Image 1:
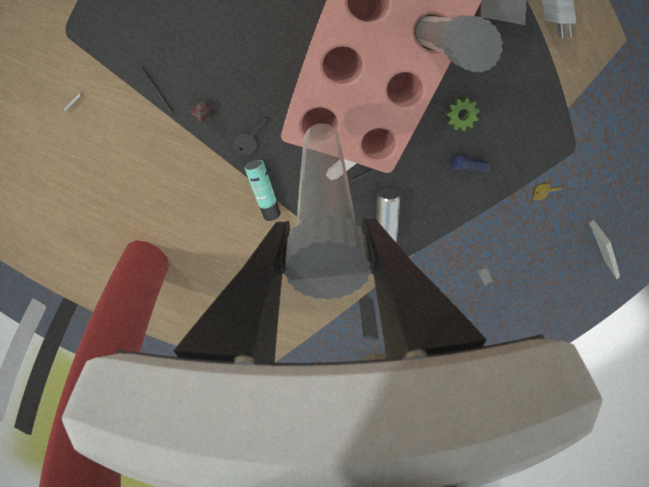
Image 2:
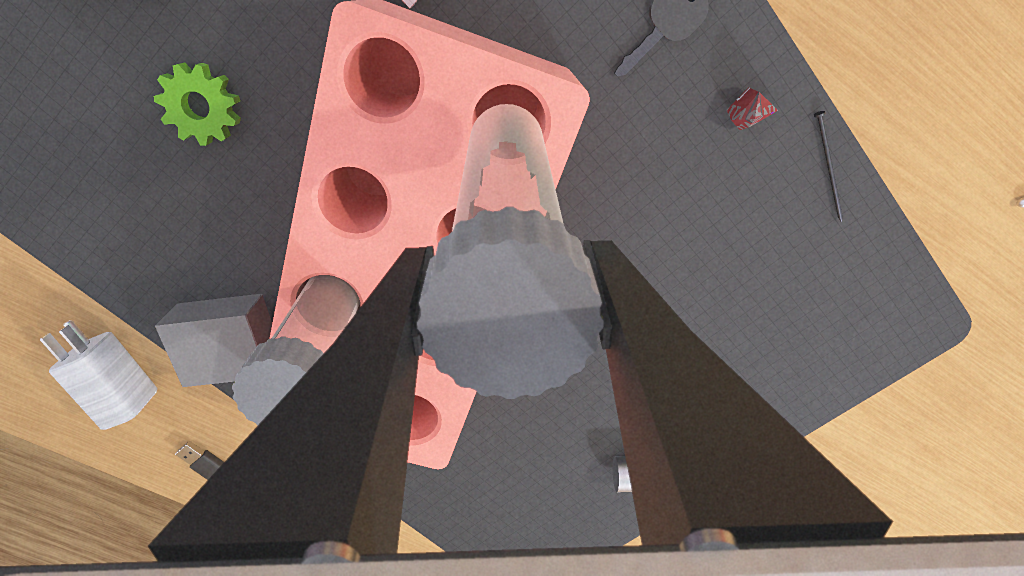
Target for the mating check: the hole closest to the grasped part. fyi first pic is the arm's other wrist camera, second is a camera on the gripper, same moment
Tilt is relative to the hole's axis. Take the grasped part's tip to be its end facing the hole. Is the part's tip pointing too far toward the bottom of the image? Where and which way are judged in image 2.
No
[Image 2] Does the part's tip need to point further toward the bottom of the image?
Yes
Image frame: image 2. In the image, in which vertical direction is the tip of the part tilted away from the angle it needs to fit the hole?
Up
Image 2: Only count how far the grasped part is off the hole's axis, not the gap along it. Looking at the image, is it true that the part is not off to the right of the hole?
Yes
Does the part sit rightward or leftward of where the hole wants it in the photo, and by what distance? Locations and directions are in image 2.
Leftward, 1 mm
